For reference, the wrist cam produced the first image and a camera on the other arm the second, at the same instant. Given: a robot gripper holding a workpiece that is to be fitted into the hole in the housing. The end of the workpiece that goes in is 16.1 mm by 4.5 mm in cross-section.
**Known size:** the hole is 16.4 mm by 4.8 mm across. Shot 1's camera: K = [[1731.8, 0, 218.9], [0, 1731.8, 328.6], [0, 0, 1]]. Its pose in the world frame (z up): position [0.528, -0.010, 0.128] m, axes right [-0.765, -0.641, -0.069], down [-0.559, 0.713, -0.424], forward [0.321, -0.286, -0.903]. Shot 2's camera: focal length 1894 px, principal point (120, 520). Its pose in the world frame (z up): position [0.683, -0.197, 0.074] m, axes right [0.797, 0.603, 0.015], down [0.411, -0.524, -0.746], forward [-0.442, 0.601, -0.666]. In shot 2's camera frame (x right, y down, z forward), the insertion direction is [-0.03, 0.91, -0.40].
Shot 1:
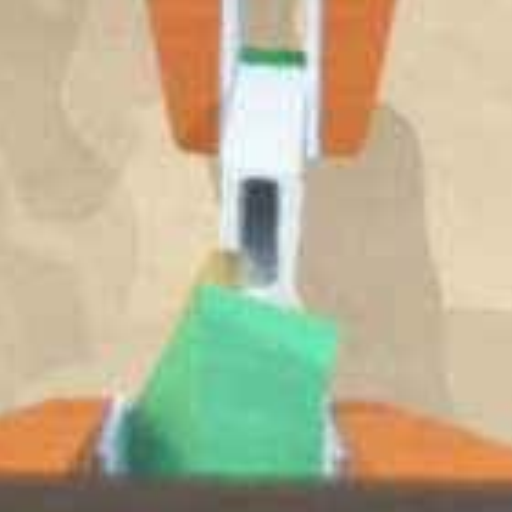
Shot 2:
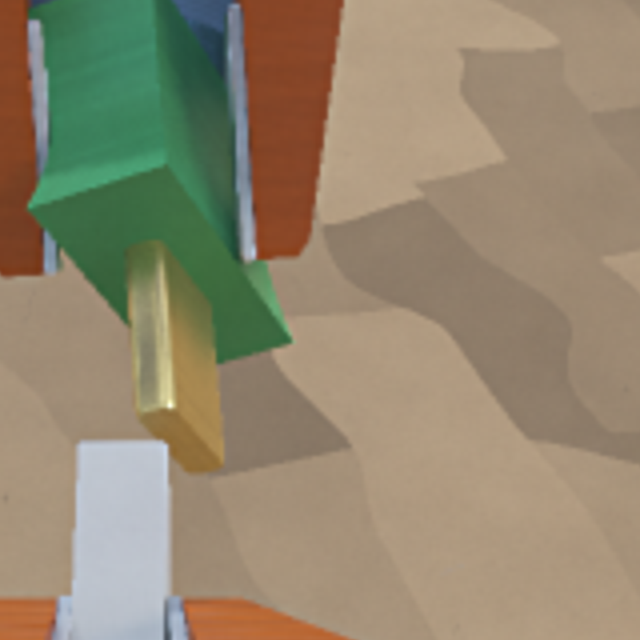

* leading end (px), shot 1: (206, 295)
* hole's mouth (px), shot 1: (257, 236)
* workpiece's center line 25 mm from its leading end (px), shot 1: (201, 454)
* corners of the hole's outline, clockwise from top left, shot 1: (238, 178), (280, 181), (275, 291), (235, 289)
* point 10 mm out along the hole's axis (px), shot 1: (250, 290)
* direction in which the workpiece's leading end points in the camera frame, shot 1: [0.01, -0.69, 0.72]
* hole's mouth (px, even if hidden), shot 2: (126, 484)
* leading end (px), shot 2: (181, 442)
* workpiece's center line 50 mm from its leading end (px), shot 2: (152, 69)
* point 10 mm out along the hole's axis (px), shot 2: (129, 396)
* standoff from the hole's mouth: 6.7 mm
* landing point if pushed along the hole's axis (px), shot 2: (180, 500)
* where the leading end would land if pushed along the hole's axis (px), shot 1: (211, 259)
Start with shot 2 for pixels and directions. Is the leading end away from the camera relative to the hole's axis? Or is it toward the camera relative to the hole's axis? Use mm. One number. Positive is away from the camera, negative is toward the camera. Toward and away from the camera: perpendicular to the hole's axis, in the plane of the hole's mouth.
+3.7
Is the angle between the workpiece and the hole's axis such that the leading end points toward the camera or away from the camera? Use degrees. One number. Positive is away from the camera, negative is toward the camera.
-3.0
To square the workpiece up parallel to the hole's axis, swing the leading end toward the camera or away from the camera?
away
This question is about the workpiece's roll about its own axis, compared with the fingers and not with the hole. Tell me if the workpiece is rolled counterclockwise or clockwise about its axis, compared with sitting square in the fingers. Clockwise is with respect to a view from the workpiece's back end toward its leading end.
clockwise
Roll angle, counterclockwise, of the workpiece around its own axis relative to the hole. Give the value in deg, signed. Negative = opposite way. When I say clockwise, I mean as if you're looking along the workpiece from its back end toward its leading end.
-21.8
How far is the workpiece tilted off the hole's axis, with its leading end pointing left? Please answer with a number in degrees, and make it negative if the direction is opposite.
-4.6
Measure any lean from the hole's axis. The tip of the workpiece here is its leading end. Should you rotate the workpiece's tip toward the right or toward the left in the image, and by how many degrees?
Toward the left, 4.6°
